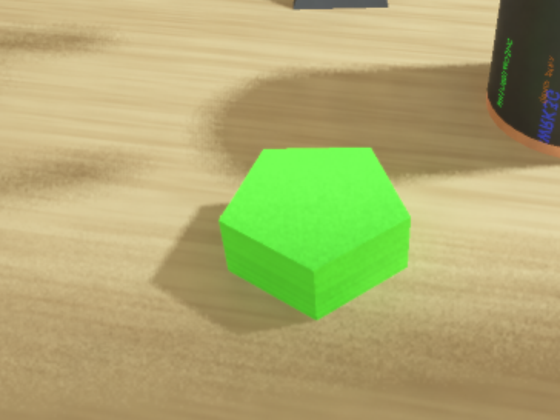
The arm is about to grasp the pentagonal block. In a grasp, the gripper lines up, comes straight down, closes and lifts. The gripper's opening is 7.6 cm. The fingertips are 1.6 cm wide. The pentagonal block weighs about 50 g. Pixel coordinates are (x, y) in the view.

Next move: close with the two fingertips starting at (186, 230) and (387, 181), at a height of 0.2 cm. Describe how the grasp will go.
It's held firmly, and lifts cleanly.
